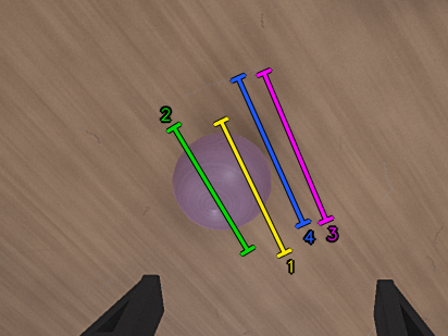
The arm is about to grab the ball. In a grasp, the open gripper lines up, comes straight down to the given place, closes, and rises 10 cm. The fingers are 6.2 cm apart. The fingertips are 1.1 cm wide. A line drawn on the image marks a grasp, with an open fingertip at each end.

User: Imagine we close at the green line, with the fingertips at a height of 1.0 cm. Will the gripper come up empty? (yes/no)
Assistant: no
